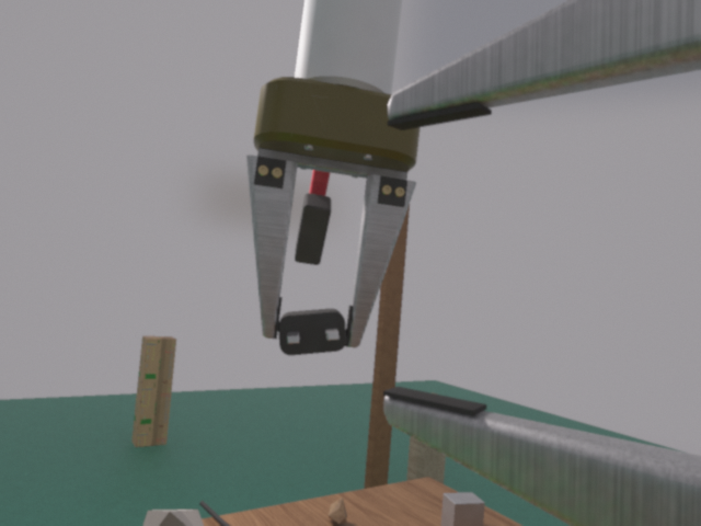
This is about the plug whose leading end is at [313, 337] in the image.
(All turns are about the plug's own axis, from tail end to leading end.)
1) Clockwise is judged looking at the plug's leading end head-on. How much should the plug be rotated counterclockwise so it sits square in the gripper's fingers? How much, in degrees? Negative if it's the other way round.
-12

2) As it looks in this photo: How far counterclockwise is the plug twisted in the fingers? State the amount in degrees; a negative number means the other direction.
+12

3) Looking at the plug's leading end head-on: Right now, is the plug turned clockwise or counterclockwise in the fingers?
Counterclockwise
